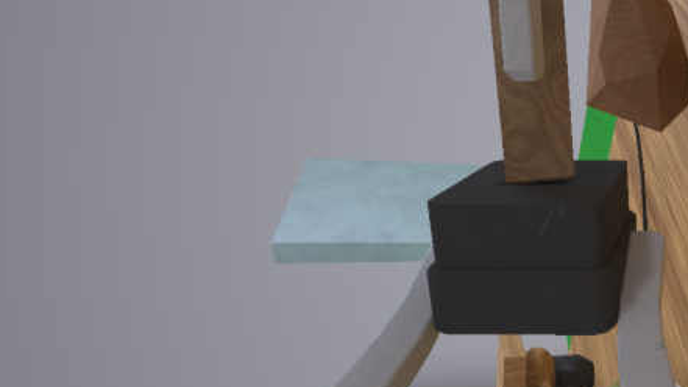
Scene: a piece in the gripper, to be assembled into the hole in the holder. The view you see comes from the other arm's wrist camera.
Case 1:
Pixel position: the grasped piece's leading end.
(539, 178)
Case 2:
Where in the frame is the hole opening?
(539, 178)
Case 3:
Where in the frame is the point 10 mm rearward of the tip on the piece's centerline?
(535, 127)
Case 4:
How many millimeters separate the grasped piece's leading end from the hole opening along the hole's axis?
0 mm
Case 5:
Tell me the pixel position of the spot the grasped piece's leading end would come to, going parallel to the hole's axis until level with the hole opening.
(539, 178)
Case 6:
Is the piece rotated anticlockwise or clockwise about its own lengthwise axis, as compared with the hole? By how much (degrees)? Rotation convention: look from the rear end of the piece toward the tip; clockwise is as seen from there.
Anticlockwise, 21°
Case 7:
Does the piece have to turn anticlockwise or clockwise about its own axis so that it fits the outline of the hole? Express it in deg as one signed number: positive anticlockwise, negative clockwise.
-21
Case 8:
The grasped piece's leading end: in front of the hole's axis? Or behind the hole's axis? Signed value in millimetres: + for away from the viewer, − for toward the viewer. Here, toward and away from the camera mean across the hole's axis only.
0
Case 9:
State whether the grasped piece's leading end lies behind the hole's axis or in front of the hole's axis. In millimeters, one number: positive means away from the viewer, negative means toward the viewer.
0
